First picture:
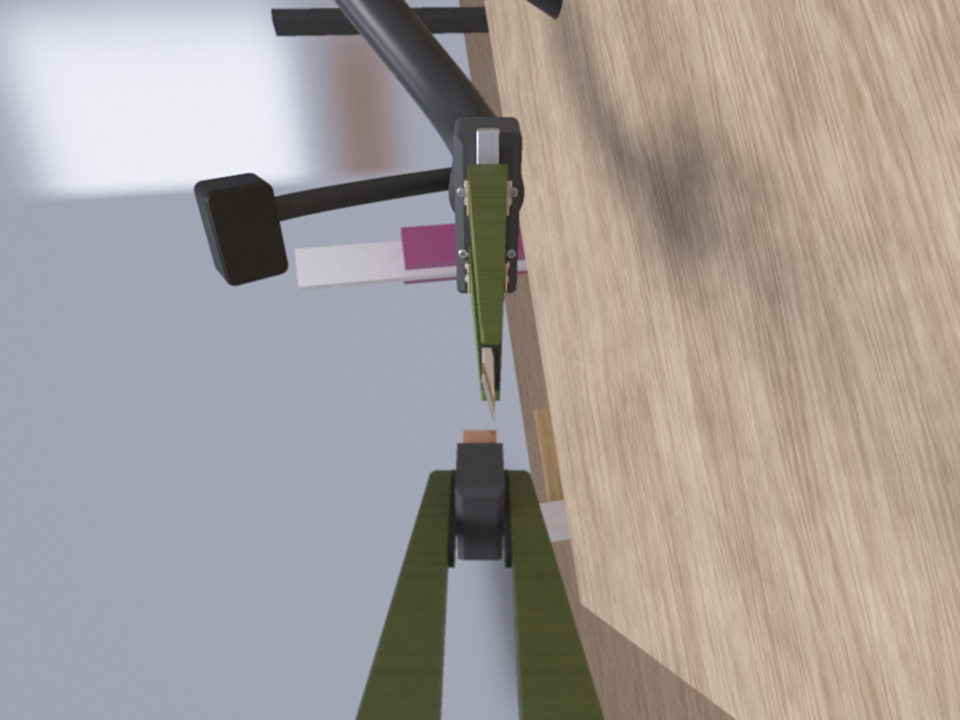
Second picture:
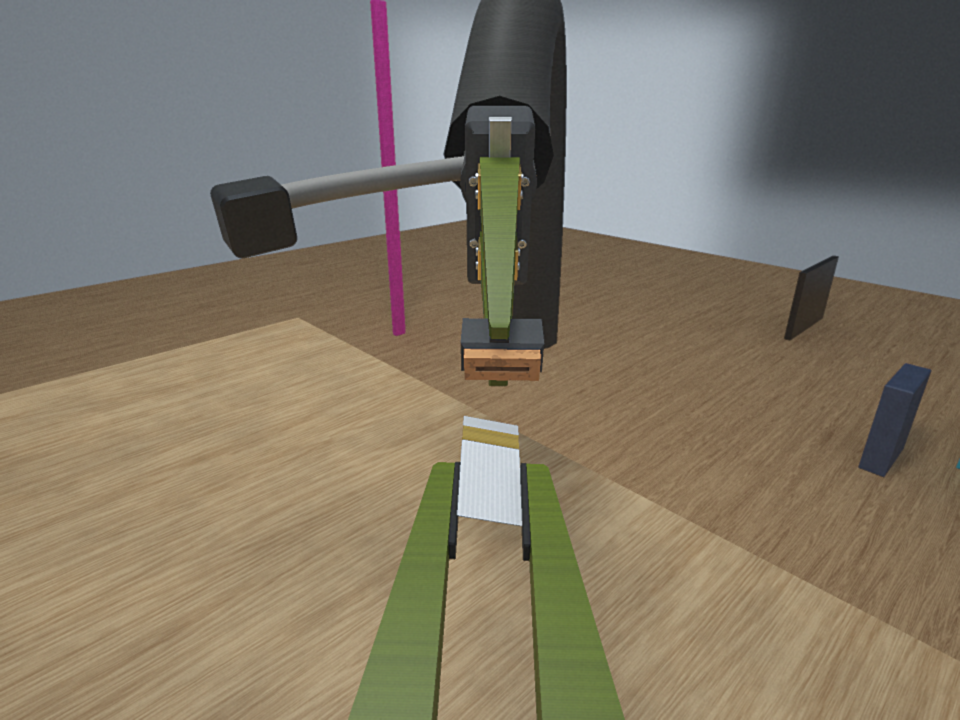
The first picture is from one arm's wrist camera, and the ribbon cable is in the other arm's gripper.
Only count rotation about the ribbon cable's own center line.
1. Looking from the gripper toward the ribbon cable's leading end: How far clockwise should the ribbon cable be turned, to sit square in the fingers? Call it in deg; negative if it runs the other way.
-13
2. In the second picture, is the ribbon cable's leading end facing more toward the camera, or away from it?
away
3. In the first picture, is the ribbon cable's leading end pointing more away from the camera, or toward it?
toward
